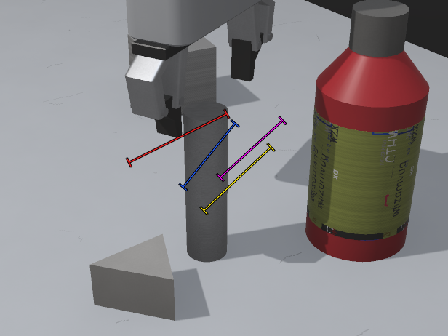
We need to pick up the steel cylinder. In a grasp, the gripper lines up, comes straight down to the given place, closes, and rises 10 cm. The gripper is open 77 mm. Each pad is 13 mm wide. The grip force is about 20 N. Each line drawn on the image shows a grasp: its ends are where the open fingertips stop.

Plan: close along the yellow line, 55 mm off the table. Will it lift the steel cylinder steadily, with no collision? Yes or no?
No
